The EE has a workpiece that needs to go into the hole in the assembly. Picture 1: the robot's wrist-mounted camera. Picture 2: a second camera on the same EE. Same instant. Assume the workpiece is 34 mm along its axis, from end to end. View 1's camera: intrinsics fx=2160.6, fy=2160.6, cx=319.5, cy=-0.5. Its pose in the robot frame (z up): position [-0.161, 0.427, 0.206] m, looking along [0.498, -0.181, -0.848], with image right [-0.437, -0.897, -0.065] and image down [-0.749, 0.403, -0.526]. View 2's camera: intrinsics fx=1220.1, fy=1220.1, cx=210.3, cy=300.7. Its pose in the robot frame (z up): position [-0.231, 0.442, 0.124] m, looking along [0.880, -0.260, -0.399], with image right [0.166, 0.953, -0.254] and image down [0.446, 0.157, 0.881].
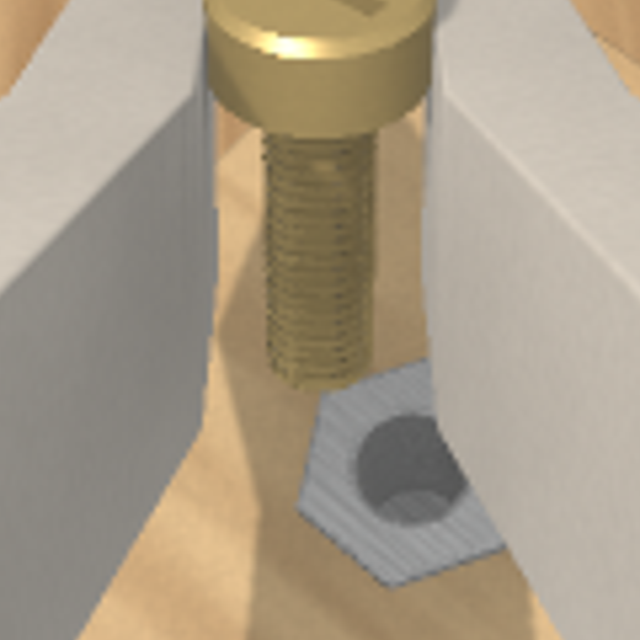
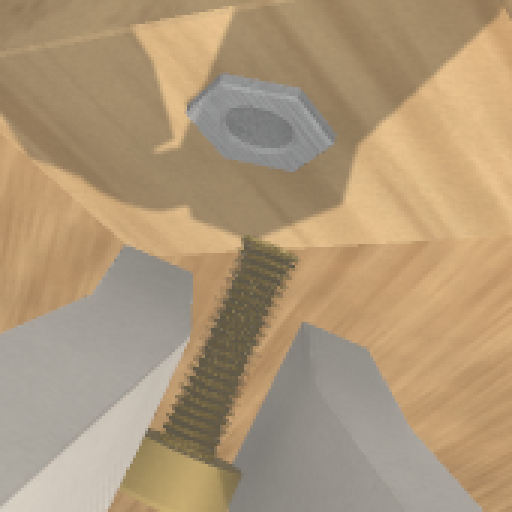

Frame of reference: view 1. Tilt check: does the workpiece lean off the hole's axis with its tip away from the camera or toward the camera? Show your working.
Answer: If it were straight, the workpiece would be seen about 23° from end-on
It's seen about 46° from end-on
Its rear end leans 46 - 23 = 23° away from the camera, so its tip points toward the camera
Answer: Toward
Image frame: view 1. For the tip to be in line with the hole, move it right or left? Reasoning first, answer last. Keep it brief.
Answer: Tip at (320, 357), hole at (411, 465)
Gap along the axis ≈ 12.0 mm
Pushed straight in, it lands at (329, 416)
Its miss has a component of 74.6 px left
Scale that way ≈ 12.82 px/mm
Offset = 74.6 / 12.82 = 5.8 mm
Answer: Right
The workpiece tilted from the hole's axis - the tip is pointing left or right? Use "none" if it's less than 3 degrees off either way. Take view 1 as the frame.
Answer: Left
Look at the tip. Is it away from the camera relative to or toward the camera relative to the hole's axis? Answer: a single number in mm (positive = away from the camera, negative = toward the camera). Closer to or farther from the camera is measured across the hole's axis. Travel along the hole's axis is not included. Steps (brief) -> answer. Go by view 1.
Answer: View 1: tip at (320, 357), hole at (411, 465)
View 2: tip at (272, 246), hole at (258, 131)
Let g be the gap along the axis, d the offset away from view 1's camera, and s the offset to the right in view 1
s ≈ -5.8 mm
In view 1 it looks 8.2 mm out along the axis: 0.34 g + 0.94 d + 0.05 s = 8.2
In view 2 it looks 12.9 mm out along the axis: 0.85 g + 0.52 d - 0.03 s = 12.9
Solving: g = 12.1 mm, d = 4.6 mm
Answer: +4.6
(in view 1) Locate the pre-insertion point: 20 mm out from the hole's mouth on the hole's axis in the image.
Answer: (402, 366)
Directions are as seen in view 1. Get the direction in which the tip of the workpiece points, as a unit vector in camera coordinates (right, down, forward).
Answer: [0.00, 0.82, 0.57]
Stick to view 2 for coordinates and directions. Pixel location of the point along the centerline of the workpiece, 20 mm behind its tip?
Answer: (207, 397)
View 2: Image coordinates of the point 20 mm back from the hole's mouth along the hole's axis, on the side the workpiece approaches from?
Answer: (216, 274)
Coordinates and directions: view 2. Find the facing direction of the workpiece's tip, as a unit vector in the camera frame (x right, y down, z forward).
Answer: [0.39, -0.92, 0.02]
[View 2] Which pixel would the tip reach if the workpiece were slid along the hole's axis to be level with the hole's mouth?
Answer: (294, 164)
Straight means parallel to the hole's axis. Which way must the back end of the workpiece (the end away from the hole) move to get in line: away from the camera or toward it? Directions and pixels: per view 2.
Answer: Toward it
